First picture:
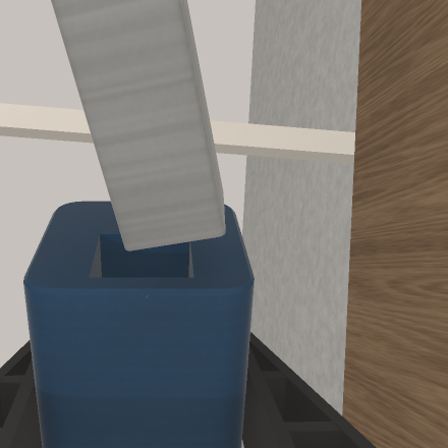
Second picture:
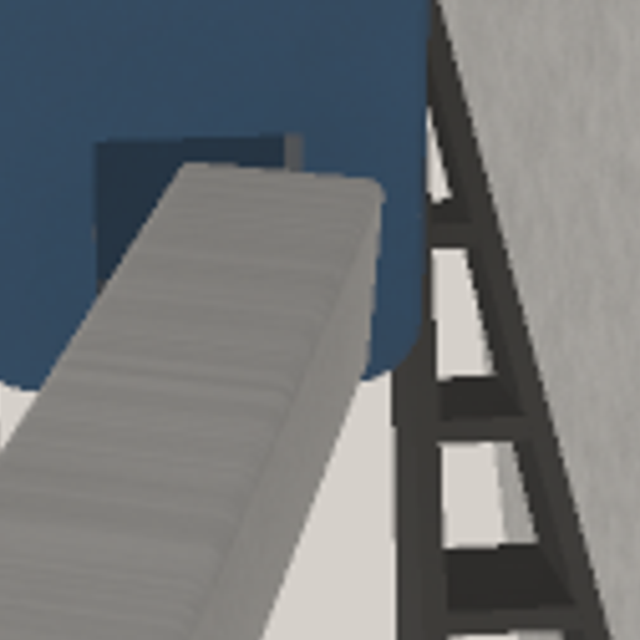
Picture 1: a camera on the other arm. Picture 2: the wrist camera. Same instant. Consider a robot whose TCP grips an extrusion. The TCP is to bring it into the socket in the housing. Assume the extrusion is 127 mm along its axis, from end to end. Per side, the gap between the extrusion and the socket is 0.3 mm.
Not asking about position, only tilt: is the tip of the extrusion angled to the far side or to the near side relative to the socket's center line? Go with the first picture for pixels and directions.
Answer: far side
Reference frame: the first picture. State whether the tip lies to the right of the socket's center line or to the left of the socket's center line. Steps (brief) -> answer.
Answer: Tip at [176, 218], socket at [143, 254]
Gap along the axis ≈ 6.5 mm
Pushed straight in, it lands at [176, 256]
Its miss has a component of 32.8 px right
Scale that way ≈ 6.23 px/mm
Offset = 32.8 / 6.23 = 5.3 mm
Final answer: right
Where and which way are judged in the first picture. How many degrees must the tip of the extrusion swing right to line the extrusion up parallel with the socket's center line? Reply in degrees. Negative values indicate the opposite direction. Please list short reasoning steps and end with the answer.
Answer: Tip at [176, 218]
30 mm back along its center line: [128, 19]
If it were straight, that would be at [178, 10]
The difference has a component of 50.1 px left
At about 7.6 px/mm, that's 50.1 / 7.6 = 6.6 mm
Its back end leans asin(6.6 / 30) = 13° that way, so its tip points right
Final answer: -13
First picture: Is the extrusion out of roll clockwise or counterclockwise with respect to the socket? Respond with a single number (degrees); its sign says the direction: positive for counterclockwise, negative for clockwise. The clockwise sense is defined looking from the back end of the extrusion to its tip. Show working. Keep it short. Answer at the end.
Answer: Across its tip, its midline runs from [129, 226] to [224, 210]
Matched to the socket, that would run from [129, 228] to [224, 209]
So it's rolled about 4° clockwise
Final answer: -4
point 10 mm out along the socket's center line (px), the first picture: [142, 195]
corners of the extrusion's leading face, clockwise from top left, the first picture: [134, 204], [223, 189], [225, 235], [124, 251]
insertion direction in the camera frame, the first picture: [0.00, 0.91, 0.43]
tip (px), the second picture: [273, 268]
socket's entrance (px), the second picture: [198, 239]
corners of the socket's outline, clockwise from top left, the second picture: [93, 141], [302, 134], [301, 336], [97, 342]
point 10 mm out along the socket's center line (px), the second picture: [203, 271]
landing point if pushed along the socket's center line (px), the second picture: [268, 247]
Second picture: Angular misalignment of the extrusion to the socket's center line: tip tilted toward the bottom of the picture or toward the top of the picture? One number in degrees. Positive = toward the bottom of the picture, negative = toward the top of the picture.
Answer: -6
